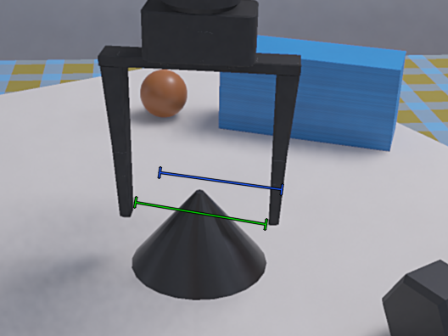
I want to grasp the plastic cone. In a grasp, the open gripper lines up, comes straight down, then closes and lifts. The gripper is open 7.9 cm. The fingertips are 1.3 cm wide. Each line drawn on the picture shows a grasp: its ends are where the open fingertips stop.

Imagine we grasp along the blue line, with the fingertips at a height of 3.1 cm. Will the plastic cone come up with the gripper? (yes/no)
no
